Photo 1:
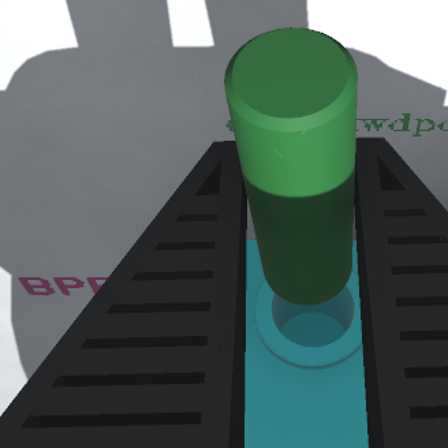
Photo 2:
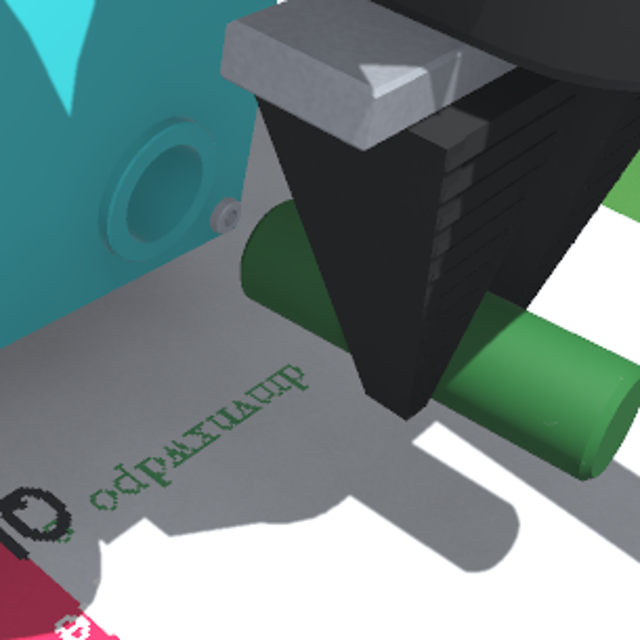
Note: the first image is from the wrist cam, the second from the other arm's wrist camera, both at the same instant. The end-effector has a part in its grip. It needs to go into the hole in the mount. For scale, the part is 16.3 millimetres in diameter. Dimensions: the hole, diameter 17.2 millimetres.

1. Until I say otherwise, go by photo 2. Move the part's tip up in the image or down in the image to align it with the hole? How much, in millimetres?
Down, 1.4 mm
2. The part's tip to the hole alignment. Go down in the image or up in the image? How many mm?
Down, 1.4 mm
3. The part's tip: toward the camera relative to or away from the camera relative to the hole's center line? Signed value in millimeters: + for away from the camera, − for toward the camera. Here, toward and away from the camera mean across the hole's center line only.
+0.1
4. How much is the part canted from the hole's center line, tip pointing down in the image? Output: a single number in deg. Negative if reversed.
+3.4
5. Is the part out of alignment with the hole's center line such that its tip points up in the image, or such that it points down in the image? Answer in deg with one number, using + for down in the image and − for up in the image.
+3.4
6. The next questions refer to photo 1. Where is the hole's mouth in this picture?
x=312, y=307
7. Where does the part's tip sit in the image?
x=307, y=265
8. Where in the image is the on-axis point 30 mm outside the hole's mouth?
x=312, y=234
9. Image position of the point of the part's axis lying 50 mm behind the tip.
x=292, y=97
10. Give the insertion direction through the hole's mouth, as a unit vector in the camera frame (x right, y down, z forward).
[0.01, 0.59, 0.81]
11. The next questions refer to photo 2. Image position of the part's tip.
x=269, y=246
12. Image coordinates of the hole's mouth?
x=165, y=194
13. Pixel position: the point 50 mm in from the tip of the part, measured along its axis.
x=580, y=407
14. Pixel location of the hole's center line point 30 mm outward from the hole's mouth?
x=315, y=285
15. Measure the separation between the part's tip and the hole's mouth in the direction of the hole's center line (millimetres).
20.3 mm
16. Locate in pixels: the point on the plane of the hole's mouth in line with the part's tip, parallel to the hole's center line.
x=170, y=186
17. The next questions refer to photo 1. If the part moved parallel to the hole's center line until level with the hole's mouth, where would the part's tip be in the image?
x=308, y=311
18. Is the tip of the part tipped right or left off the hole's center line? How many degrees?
Right, 1.9°
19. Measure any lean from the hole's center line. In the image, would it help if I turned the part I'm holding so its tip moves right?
No
